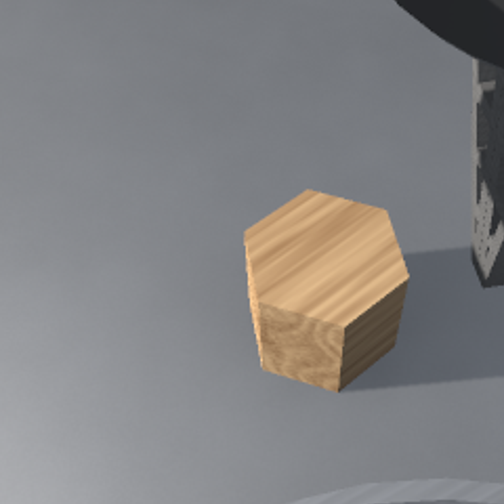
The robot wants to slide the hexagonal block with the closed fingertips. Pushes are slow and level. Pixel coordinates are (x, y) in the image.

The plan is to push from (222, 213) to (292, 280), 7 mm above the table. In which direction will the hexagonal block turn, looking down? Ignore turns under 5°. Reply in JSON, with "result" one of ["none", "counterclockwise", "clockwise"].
{"result": "none"}
